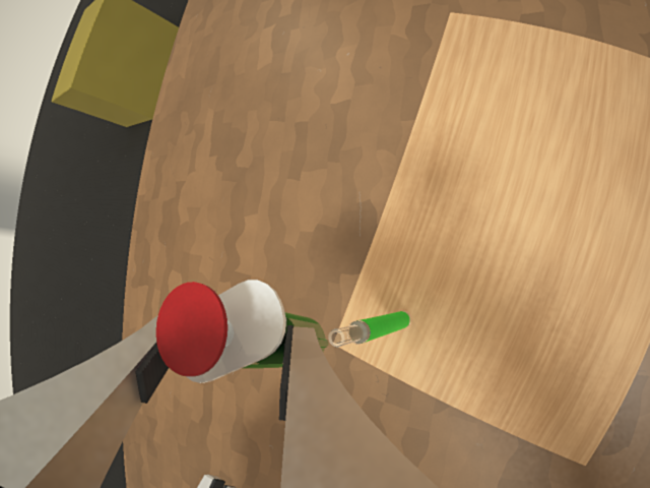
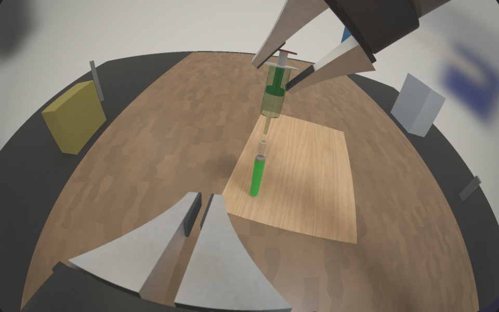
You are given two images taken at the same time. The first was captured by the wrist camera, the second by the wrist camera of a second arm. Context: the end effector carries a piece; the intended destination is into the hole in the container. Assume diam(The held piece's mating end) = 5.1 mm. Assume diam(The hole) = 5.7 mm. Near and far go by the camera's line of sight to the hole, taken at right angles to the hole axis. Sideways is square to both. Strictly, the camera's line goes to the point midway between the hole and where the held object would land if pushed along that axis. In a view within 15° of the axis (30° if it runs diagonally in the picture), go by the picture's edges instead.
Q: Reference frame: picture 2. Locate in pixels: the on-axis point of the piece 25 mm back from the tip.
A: (270, 112)

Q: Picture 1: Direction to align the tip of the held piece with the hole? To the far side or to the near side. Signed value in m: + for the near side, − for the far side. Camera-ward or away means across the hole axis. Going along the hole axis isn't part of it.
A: 0.000

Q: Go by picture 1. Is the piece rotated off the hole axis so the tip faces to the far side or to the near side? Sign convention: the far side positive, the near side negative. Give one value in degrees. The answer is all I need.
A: +8.8

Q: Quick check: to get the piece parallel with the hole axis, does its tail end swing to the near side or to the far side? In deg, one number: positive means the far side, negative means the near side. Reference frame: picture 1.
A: +8.8

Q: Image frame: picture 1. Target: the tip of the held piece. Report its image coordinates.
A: (324, 343)

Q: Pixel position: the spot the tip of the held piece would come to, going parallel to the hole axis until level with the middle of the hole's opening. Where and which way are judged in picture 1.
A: (336, 340)

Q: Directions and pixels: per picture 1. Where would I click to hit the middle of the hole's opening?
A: (336, 338)

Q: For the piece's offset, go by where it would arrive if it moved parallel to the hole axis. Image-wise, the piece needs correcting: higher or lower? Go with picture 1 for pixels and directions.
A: Higher

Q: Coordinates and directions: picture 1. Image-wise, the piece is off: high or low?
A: Low

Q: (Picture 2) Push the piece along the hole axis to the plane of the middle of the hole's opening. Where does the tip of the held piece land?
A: (263, 141)

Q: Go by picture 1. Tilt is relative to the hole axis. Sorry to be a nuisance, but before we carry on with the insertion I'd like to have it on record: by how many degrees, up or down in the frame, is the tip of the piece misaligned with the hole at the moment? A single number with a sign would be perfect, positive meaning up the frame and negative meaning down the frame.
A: -7.5°

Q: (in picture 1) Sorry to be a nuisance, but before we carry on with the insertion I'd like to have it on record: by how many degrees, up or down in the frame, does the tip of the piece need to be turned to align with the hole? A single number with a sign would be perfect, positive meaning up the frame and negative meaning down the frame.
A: +7.5°

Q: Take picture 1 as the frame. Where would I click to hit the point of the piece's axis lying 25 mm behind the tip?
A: (300, 341)

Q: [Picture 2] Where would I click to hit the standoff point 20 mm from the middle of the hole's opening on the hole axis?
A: (266, 126)

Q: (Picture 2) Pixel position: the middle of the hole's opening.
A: (263, 141)

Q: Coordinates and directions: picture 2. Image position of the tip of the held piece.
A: (265, 133)

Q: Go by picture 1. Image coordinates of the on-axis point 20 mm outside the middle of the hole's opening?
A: (315, 343)

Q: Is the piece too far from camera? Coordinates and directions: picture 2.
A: No
